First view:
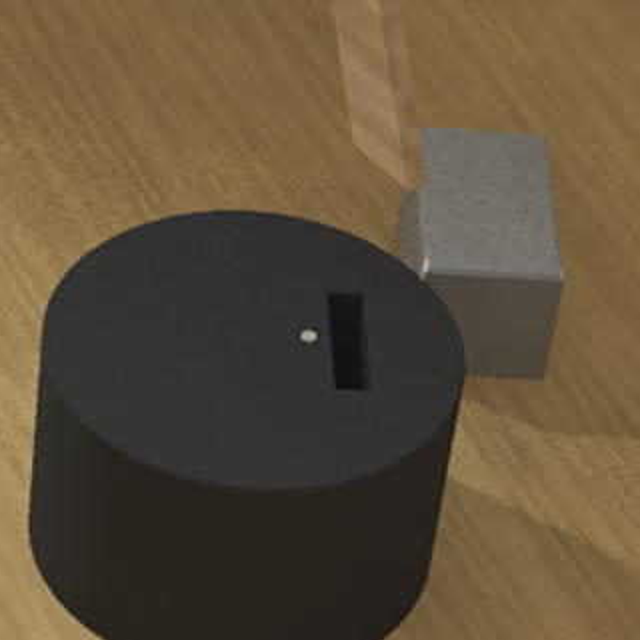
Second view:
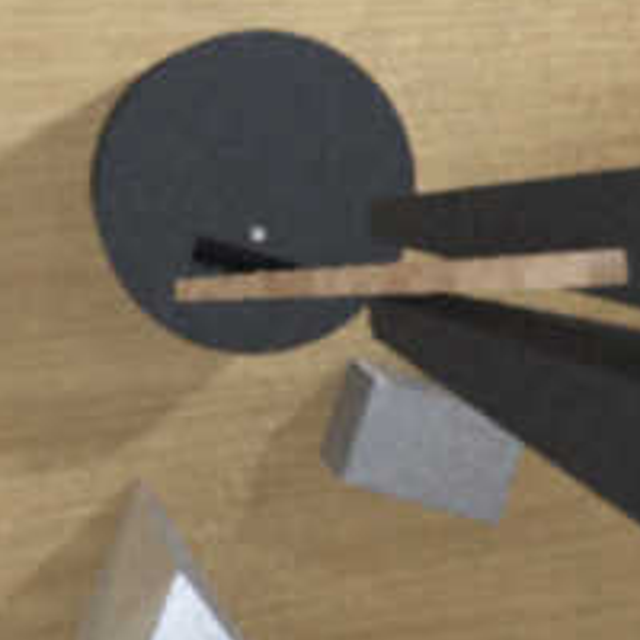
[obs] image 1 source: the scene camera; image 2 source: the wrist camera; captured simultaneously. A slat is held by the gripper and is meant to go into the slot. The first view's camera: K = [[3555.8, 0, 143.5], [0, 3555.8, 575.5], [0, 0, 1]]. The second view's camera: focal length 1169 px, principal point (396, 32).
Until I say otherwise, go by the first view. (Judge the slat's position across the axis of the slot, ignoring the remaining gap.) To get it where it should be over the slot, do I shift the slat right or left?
left
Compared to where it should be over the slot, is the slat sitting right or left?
right
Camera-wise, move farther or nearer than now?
Farther
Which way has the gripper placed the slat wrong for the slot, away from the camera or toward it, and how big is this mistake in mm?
Toward the camera, 8 mm.
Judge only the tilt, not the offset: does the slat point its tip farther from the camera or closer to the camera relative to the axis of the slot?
Closer
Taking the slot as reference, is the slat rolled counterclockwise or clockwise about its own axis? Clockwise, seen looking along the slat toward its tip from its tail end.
Counterclockwise
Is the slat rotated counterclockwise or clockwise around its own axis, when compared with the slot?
Counterclockwise
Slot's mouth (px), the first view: (349, 339)
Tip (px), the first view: (390, 165)
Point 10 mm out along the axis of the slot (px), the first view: (358, 283)
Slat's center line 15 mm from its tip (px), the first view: (373, 56)
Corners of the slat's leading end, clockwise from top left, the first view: (354, 145), (373, 139), (427, 185), (407, 192)
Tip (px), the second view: (231, 285)
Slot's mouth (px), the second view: (247, 265)
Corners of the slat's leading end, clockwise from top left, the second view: (174, 280), (284, 272), (285, 290), (175, 300)
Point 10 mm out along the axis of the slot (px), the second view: (256, 273)
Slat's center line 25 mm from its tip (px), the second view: (318, 281)
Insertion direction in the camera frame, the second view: [-0.28, 0.06, 0.96]
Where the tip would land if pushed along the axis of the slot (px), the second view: (202, 254)
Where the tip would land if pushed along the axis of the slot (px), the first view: (356, 380)
